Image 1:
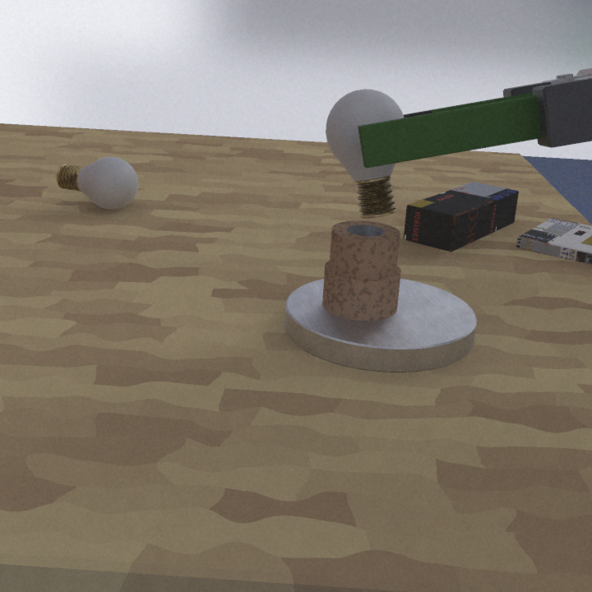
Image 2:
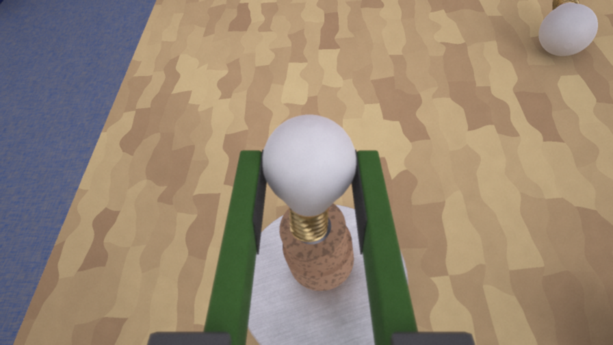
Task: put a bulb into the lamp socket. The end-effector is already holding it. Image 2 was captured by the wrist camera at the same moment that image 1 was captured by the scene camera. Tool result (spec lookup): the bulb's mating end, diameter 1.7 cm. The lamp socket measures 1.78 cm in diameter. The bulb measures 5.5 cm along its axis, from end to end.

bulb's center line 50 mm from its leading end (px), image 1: x=361, y=102

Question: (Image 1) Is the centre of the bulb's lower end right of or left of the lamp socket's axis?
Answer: right

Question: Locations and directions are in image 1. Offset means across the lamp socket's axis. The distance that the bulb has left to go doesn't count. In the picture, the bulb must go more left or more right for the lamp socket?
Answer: More left
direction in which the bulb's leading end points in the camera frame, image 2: [0.00, 0.75, 0.66]
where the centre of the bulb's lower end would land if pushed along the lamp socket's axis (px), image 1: x=376, y=231
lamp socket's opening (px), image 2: x=312, y=226
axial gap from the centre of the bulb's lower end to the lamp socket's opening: 7.9 mm
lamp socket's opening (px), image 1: x=366, y=230
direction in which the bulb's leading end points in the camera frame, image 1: [0.17, 0.96, 0.22]
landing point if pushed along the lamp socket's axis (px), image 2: x=311, y=236
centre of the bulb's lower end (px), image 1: x=378, y=214
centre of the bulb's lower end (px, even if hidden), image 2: x=308, y=228
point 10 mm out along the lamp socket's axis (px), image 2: x=309, y=216
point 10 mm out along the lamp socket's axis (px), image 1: x=367, y=209
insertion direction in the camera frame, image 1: [-0.05, 0.93, 0.36]

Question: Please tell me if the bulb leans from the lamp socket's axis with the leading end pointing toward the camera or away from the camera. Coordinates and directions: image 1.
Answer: toward

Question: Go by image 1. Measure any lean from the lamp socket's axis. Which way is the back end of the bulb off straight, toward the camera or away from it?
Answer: Away from the camera, by 7°.

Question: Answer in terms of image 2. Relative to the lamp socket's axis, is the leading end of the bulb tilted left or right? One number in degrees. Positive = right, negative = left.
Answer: -11

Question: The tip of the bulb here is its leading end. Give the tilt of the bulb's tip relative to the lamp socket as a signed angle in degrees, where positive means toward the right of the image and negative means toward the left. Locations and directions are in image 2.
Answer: -11°
